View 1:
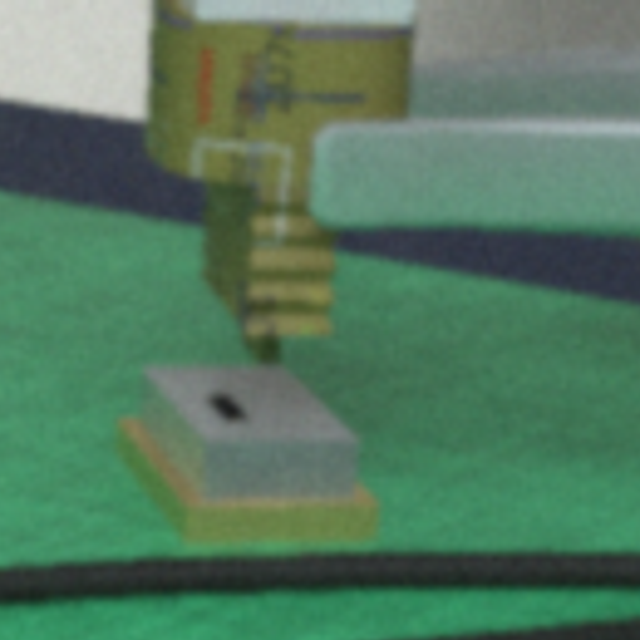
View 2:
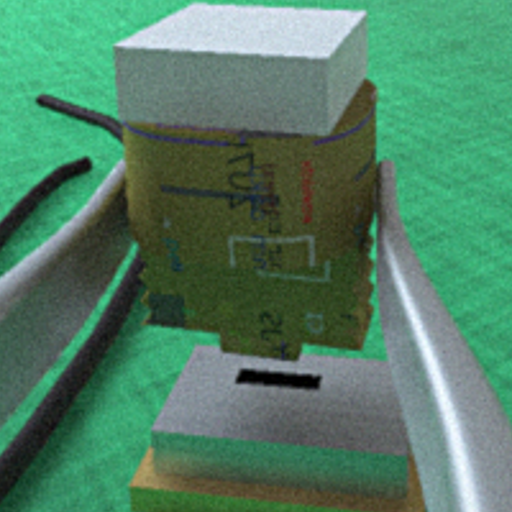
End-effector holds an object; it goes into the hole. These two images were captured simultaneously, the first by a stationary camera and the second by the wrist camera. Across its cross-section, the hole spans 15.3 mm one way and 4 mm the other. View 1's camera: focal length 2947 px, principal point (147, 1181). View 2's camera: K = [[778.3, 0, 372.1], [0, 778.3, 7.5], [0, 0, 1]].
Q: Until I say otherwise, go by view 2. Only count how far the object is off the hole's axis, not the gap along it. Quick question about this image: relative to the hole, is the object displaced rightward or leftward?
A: It's displaced leftward.
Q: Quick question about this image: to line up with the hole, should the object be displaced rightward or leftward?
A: It should be displaced rightward.
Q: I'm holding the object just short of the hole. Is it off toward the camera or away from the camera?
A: It's off toward the camera.
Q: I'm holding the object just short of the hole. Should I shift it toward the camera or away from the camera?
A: I should shift it away from the camera.
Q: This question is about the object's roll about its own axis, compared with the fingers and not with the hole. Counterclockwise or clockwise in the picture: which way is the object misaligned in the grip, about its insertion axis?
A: clockwise
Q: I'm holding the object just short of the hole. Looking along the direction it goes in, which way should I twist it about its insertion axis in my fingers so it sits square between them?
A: Counterclockwise
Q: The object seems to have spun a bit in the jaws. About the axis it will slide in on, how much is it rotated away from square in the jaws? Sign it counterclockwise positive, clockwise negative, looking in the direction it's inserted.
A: -10.5°
